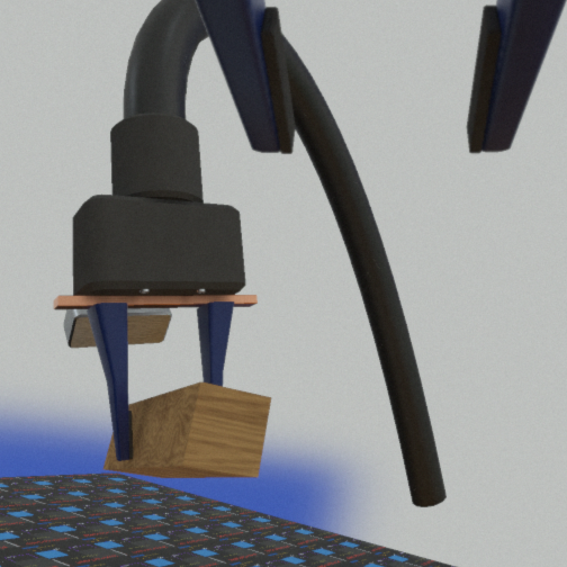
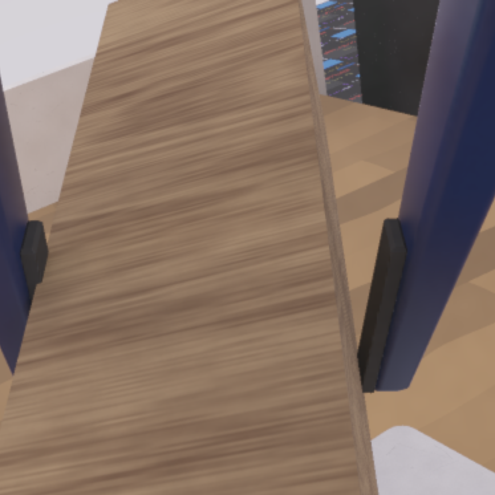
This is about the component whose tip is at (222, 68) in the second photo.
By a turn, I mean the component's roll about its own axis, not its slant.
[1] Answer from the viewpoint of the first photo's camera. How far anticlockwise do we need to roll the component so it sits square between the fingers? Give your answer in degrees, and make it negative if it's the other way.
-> 17
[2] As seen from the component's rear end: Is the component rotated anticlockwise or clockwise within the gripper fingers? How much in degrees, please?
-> anticlockwise, 17°
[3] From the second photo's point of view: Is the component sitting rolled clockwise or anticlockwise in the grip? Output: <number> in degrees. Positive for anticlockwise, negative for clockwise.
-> 17
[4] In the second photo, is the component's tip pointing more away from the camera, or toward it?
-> away
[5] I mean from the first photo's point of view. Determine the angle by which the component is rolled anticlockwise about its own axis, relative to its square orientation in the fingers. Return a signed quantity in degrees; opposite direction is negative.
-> -17
